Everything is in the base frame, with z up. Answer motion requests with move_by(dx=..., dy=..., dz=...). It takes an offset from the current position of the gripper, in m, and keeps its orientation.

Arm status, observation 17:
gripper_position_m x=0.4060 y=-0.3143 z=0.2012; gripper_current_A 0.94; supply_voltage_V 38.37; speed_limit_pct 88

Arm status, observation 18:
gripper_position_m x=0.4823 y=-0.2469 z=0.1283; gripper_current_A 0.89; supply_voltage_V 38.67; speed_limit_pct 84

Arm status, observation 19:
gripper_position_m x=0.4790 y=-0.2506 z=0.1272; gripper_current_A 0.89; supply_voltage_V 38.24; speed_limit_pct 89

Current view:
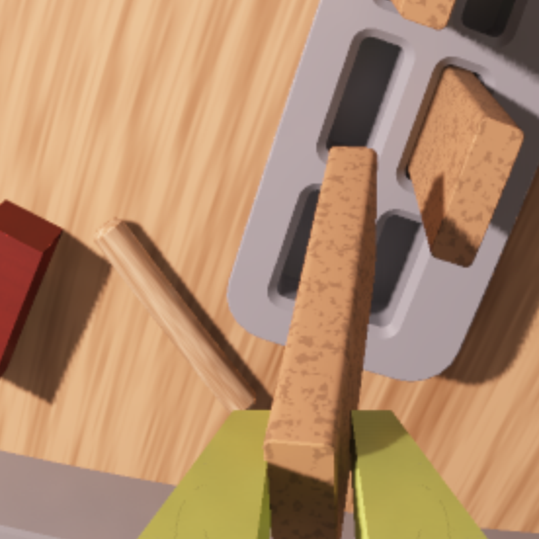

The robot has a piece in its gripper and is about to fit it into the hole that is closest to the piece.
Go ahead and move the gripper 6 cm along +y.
move_by(dx=0.0000, dy=0.0600, dz=0.0000)
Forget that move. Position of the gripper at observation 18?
x=0.4823 y=-0.2469 z=0.1283
